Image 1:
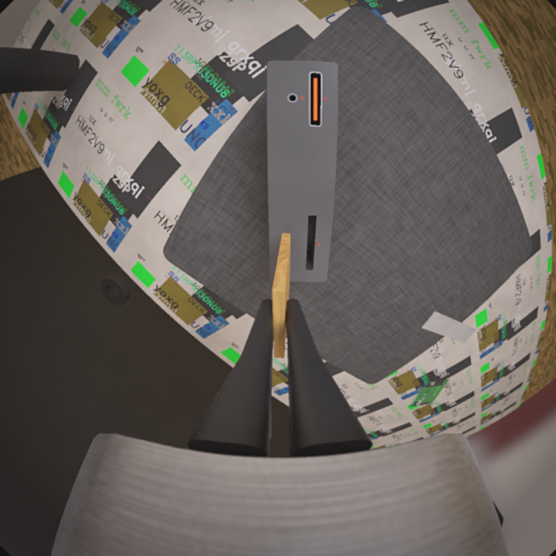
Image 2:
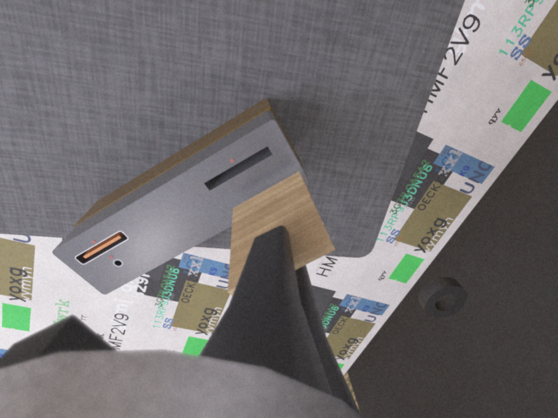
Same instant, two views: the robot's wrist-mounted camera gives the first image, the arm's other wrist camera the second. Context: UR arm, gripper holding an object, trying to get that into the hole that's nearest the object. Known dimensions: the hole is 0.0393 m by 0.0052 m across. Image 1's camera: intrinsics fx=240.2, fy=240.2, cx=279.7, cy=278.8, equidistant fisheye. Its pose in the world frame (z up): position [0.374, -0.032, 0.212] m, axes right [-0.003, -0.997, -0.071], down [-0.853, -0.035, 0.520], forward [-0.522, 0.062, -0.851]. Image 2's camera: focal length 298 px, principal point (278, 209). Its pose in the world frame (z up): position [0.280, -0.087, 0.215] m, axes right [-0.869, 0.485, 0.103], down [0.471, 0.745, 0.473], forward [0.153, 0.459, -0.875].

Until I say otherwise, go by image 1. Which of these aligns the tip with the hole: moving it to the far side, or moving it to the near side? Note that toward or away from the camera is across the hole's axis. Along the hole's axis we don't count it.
near side
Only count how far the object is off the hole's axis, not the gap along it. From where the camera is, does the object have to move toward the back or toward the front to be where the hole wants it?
front
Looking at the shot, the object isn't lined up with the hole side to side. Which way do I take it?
Right
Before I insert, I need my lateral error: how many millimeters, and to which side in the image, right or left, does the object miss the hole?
16.0 mm, left
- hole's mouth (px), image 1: (310, 244)
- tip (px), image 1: (286, 262)
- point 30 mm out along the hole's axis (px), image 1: (313, 265)
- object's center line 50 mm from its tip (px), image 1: (280, 312)
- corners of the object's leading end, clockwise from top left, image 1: (282, 233), (290, 233), (289, 287), (282, 287)
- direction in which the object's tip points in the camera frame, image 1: [0.07, -0.52, 0.85]
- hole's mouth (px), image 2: (237, 169)
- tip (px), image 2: (267, 193)
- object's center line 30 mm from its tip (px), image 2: (272, 223)
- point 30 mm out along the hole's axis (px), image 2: (236, 193)
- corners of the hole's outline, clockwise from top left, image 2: (203, 183), (267, 146), (272, 154), (209, 190)
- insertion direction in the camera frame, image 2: [-0.10, -0.47, 0.88]
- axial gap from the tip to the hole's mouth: 1.12 cm
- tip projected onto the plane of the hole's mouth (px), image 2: (266, 184)
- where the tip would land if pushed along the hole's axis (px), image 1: (286, 254)
